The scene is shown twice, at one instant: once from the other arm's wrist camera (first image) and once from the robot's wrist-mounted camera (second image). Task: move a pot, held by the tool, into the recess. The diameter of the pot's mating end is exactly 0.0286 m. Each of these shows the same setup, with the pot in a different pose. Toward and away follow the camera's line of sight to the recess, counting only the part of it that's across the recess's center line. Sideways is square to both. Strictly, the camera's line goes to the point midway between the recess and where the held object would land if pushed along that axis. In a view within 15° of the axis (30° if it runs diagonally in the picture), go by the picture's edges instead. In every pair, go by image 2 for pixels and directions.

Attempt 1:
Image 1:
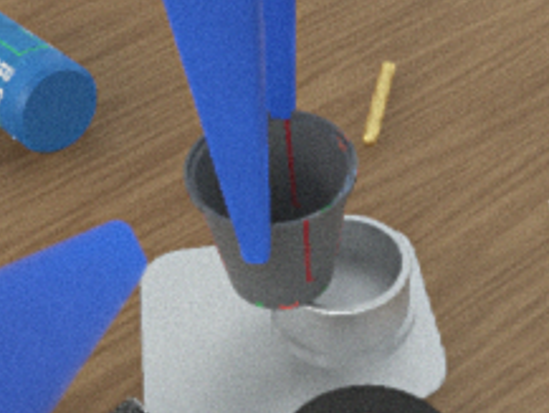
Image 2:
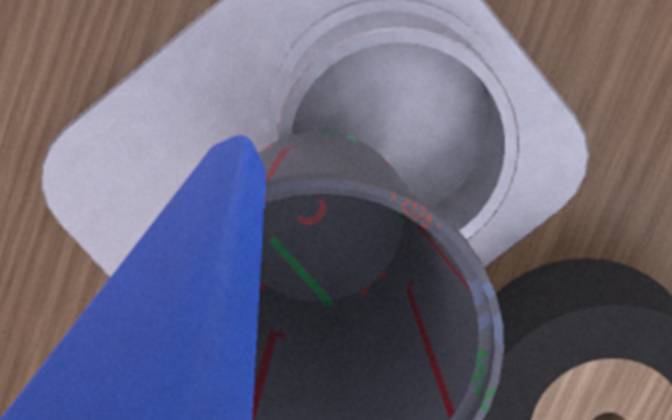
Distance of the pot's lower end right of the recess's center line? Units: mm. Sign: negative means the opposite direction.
-13.4

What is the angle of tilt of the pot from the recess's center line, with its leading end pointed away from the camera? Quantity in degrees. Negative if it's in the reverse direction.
-2

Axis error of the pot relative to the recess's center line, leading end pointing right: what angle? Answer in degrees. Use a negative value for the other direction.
-1
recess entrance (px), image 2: [397, 148]
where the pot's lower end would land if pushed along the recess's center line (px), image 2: [317, 218]
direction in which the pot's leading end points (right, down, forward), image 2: [-0.04, -0.22, 0.98]

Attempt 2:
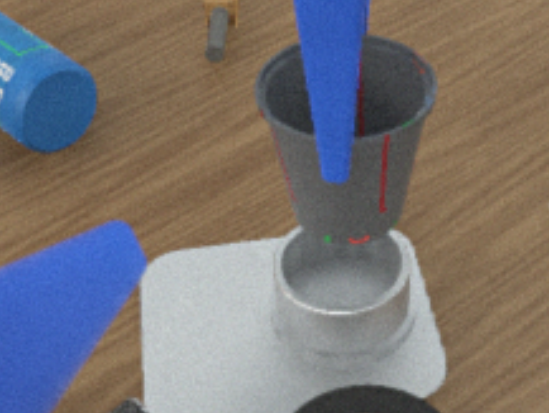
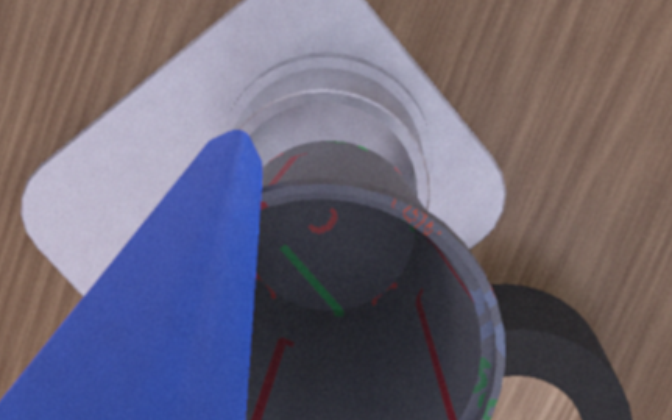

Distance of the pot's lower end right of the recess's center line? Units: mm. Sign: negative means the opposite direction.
+1.4

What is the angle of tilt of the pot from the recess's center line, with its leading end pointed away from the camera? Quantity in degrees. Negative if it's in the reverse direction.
0

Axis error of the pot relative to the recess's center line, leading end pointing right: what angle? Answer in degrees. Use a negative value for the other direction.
0
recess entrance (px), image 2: [323, 193]
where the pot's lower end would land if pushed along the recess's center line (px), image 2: [331, 183]
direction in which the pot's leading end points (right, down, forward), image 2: [0.00, -0.20, 0.98]

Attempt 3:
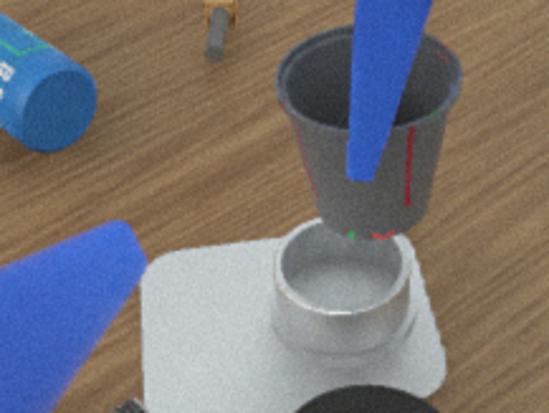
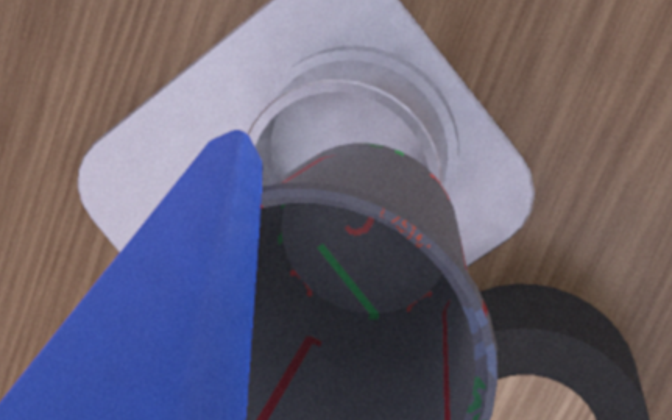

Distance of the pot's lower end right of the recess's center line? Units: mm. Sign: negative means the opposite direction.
+7.7

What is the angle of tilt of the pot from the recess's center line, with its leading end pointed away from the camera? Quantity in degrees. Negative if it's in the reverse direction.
-1

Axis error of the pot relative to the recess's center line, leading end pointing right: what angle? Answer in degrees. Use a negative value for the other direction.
+1
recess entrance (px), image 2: [338, 180]
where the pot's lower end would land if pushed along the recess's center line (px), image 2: [386, 176]
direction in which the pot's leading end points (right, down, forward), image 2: [0.18, -0.20, 0.96]

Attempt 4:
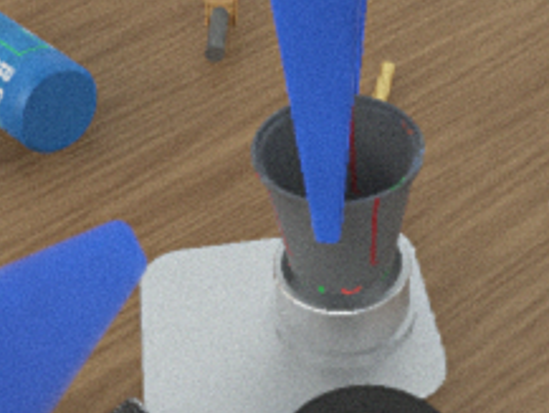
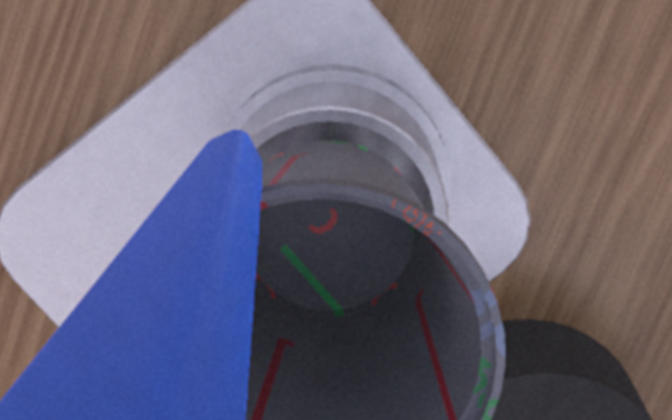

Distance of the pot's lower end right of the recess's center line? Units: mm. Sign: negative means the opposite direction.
0.0

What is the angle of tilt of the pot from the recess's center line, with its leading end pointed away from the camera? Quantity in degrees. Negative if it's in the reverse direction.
0

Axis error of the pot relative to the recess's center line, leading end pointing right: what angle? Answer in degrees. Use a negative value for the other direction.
0
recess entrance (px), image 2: [329, 223]
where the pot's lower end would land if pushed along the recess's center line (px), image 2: [329, 223]
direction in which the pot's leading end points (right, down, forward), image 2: [0.00, -0.20, 0.98]
